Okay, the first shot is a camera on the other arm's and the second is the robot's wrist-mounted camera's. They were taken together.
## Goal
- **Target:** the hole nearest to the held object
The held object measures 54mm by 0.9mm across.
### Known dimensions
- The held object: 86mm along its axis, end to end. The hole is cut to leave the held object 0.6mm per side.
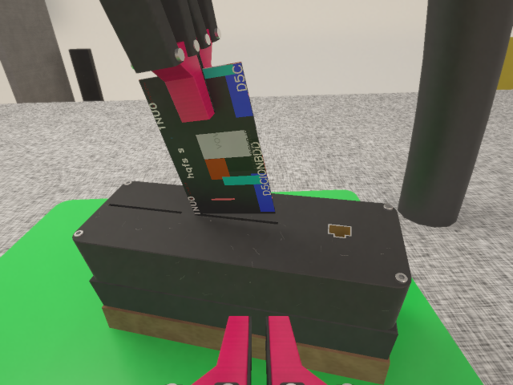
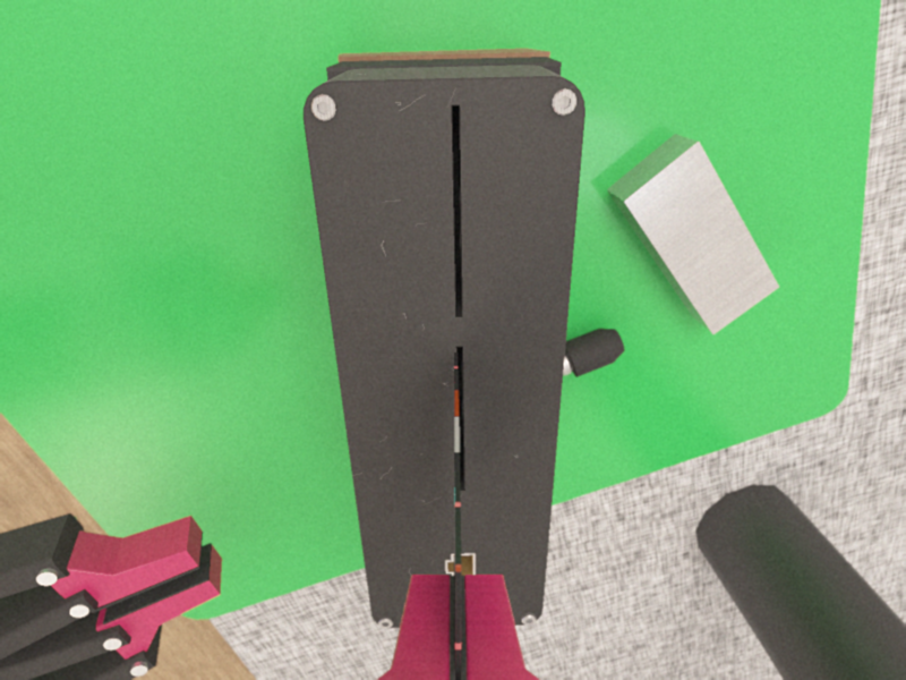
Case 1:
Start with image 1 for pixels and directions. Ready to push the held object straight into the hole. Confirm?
Not yet. Swing the held object's back end 8.5° to the right and 2.9° toward the viewer, pivoting on its tip. Shift the held object 0.6 mm to the right and 1.6 mm away from the viewer. Then push it straight in.
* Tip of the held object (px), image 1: [233, 213]
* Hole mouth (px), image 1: [235, 218]
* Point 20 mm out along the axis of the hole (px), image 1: [231, 193]
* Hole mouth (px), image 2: [460, 423]
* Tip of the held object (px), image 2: [455, 435]
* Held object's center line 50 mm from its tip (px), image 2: [456, 548]
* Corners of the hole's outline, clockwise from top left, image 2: [456, 347], [463, 347], [465, 489], [458, 489]
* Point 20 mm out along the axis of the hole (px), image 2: [462, 467]
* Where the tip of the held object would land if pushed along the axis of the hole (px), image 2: [455, 424]
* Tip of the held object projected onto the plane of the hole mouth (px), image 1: [234, 220]
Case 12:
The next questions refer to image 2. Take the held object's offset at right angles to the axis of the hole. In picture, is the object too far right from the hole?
No
